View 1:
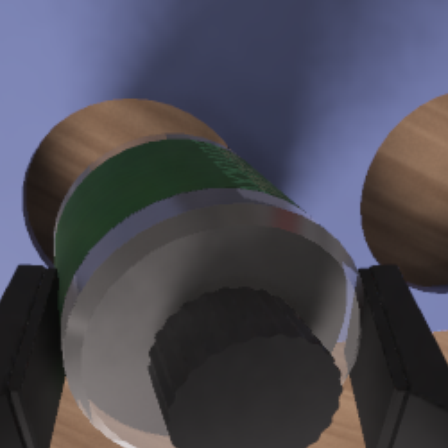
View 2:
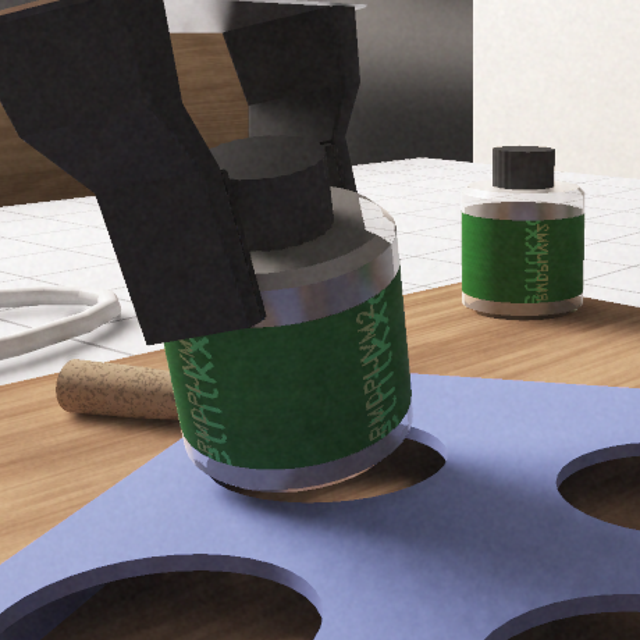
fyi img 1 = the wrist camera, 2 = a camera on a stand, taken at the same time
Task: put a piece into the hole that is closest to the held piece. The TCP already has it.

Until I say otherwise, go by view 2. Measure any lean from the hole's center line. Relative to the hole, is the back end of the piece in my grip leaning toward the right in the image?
No
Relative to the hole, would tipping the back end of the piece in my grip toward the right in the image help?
Yes
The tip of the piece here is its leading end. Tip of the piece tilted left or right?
Right
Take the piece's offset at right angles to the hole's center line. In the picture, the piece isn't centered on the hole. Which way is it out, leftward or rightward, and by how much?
Leftward, 4.8 mm
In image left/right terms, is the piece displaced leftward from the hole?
Yes
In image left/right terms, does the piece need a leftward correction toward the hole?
No
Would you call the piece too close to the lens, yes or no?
Yes
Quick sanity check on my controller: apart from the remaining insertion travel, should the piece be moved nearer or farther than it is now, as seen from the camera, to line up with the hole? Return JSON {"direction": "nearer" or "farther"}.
{"direction": "farther"}
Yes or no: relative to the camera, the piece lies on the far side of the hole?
No
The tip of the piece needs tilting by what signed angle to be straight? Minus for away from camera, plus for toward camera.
+14°
